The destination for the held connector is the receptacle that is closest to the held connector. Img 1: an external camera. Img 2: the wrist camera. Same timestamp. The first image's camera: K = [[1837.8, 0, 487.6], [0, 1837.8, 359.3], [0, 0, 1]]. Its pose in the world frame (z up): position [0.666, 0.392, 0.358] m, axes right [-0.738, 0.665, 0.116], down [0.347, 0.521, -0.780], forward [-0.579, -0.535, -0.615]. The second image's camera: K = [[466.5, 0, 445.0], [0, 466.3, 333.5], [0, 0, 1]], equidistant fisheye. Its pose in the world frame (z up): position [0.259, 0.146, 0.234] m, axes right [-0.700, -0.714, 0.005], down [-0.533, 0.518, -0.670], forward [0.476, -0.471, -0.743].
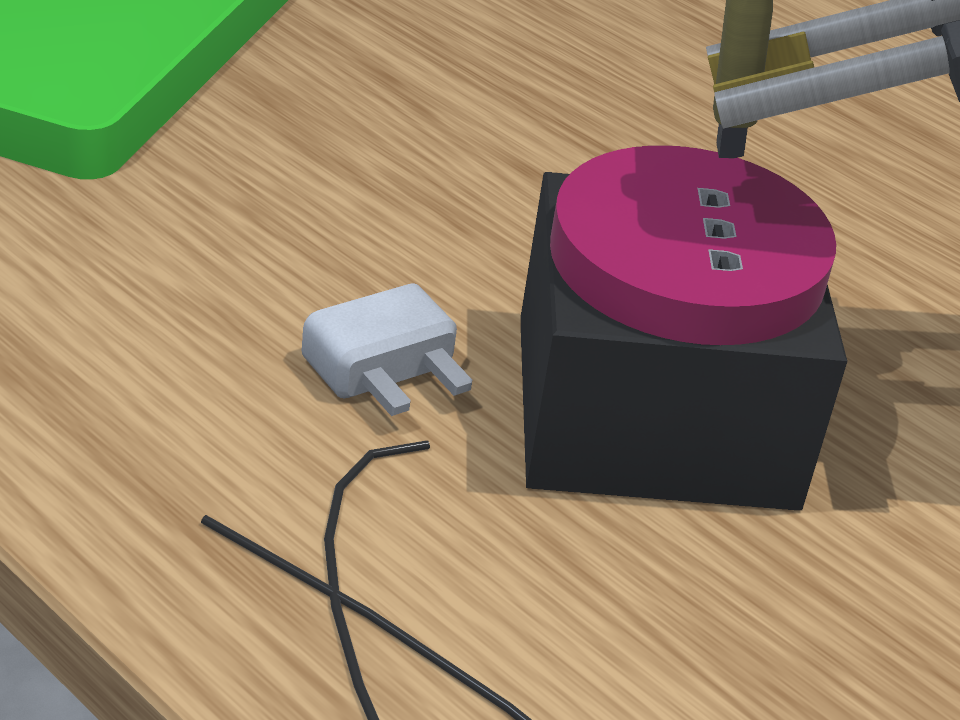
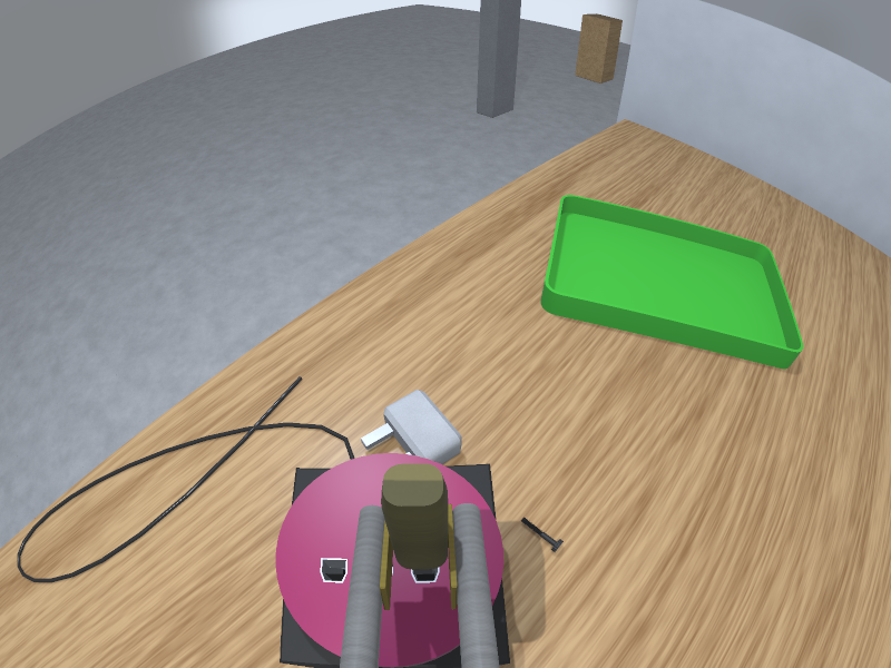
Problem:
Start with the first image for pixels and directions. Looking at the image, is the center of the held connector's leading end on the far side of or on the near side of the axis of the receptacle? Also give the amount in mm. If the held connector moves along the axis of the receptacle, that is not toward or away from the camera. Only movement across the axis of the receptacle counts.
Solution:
0.3 mm to the far side

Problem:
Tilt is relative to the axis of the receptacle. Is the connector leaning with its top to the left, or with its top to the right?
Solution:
Top to the left

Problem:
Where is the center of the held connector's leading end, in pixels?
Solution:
(730, 151)

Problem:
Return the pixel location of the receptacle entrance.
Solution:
(714, 198)

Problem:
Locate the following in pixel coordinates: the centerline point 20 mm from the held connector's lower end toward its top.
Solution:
(738, 90)

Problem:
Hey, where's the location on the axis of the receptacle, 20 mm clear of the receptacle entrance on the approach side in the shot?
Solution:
(727, 139)

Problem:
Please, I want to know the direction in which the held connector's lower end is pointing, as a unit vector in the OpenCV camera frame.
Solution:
[-0.03, 0.78, 0.62]

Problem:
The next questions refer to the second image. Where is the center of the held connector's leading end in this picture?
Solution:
(423, 563)

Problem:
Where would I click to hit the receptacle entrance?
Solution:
(425, 570)

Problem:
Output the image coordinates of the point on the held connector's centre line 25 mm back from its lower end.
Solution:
(419, 533)

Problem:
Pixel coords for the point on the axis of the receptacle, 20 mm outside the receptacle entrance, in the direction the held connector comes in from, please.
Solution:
(422, 556)

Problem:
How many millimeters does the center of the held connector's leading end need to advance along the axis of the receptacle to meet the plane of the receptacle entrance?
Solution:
16.3 mm

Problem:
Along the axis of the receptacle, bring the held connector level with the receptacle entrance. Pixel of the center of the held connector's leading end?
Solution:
(425, 574)

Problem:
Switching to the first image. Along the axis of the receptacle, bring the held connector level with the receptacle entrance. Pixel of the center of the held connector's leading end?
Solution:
(719, 198)

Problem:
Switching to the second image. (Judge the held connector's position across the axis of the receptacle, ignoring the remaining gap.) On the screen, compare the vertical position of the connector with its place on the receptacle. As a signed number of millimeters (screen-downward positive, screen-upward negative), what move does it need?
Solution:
-1.5 mm

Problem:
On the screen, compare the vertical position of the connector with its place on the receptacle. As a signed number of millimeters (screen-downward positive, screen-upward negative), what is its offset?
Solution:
+1.5 mm
